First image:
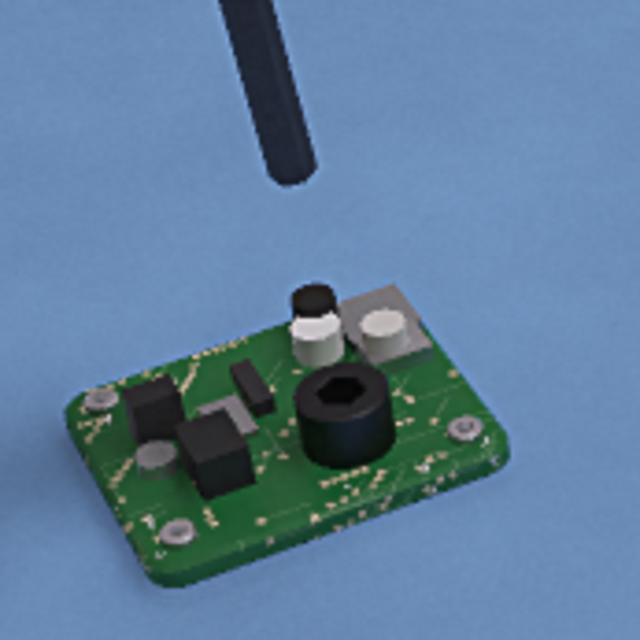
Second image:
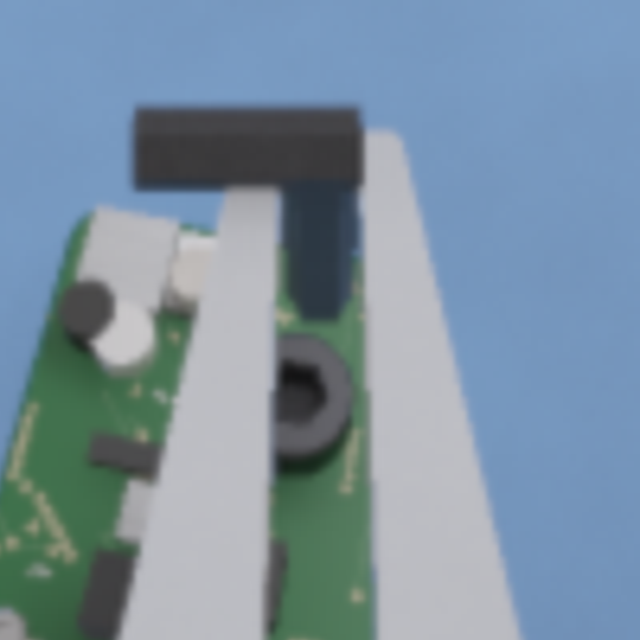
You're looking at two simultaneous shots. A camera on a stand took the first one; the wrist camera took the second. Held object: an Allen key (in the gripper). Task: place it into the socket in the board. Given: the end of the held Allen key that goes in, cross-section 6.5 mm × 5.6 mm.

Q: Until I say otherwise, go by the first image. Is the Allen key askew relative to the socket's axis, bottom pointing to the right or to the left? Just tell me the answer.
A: right

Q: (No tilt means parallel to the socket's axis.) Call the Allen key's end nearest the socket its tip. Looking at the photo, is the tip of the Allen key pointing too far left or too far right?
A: It's pointing too far right.

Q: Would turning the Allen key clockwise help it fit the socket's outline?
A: Yes.

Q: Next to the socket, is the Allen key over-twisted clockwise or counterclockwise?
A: counterclockwise

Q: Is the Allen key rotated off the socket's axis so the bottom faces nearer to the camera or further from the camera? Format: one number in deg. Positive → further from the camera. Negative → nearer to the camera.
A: 2

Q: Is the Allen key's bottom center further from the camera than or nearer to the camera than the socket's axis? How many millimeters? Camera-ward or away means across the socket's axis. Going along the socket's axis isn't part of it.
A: nearer, 3.2 mm

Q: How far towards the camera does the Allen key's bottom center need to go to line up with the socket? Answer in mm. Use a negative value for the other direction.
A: -3.2
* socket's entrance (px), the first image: x=340, y=389
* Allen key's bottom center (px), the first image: x=294, y=174
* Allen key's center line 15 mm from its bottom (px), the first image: x=267, y=79
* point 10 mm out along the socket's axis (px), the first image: x=330, y=331
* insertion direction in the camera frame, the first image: [0.11, 0.82, 0.57]
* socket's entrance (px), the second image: x=295, y=392
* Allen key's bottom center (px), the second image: x=320, y=293
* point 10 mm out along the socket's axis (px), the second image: x=295, y=362
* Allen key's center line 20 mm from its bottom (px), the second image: x=320, y=229
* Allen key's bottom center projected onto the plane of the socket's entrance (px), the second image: x=316, y=415
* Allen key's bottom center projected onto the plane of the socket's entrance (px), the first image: x=334, y=404

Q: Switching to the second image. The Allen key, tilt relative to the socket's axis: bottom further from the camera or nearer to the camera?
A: further
